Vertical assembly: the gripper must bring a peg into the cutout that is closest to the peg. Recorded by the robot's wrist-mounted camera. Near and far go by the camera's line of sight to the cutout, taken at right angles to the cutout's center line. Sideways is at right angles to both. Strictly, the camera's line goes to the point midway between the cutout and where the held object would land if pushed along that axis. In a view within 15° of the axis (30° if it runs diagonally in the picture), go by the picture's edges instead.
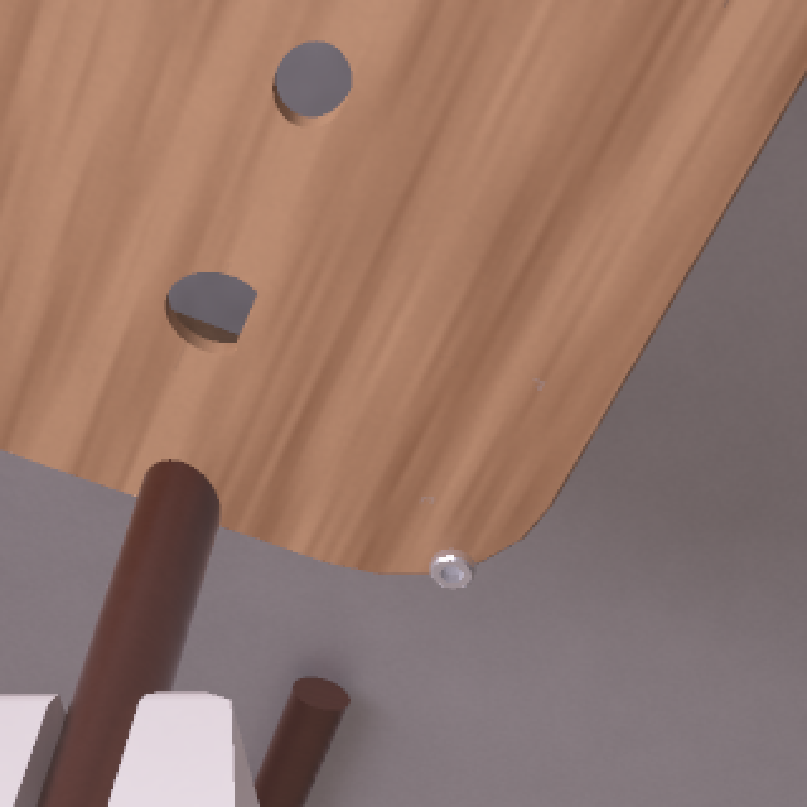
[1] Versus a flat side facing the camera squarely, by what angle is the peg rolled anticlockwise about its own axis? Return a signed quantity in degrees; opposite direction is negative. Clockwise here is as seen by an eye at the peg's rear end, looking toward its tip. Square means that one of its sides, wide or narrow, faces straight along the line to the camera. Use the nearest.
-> 23.1
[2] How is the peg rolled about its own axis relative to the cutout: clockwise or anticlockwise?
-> anticlockwise
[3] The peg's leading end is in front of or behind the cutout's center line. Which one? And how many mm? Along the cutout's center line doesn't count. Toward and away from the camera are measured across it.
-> behind, 4 mm
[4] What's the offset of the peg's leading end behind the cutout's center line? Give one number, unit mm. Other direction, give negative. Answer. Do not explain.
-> 4
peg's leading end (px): [181, 502]
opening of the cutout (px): [312, 85]
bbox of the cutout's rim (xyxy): [272, 41, 351, 127]
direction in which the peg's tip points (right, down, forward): [0.00, -0.71, 0.71]
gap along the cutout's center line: 45 mm
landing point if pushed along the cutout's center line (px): [288, 123]
